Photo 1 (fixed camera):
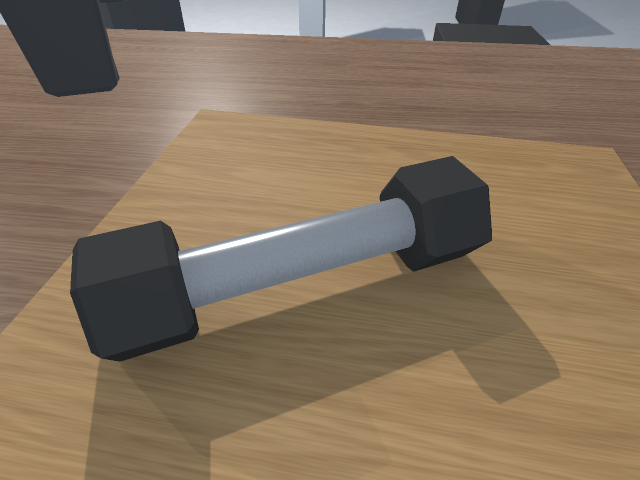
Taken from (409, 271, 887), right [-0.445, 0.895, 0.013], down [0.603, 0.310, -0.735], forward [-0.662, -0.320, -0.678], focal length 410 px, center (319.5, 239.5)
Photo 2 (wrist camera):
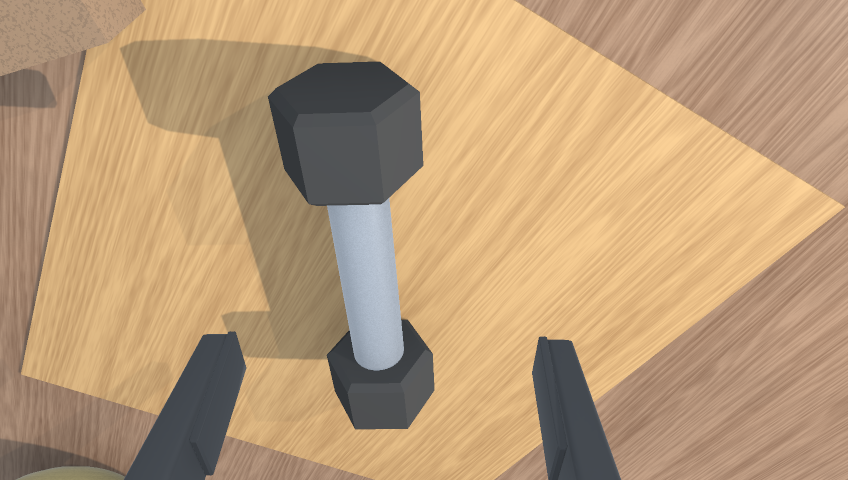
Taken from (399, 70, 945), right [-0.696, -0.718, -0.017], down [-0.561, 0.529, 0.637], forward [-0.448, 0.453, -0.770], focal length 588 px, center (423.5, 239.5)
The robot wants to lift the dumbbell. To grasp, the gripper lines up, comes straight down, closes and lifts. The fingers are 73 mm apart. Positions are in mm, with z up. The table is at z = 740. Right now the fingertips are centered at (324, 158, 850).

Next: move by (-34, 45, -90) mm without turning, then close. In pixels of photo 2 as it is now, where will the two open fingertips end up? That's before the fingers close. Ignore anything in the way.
(301, 271) and (472, 273)

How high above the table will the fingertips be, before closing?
20 mm

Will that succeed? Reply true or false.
true
